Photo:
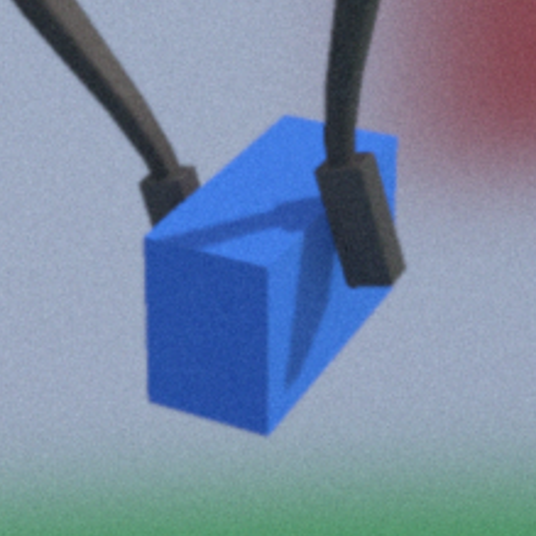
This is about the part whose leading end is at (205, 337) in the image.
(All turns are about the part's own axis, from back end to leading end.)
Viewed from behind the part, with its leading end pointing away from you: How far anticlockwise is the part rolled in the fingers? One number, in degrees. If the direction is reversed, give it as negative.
16
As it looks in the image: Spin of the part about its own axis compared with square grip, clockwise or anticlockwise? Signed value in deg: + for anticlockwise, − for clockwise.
-16
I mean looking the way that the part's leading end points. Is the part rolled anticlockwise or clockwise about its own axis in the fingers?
Anticlockwise
